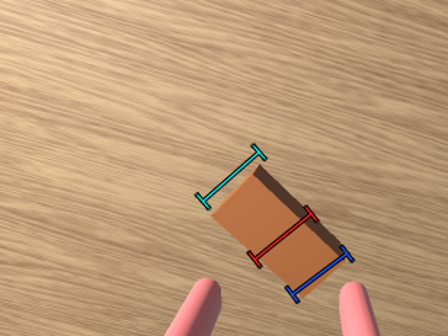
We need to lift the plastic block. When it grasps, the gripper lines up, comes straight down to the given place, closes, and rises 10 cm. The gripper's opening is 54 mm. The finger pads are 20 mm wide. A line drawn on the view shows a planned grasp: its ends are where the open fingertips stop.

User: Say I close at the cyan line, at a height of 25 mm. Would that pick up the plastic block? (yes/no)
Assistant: no
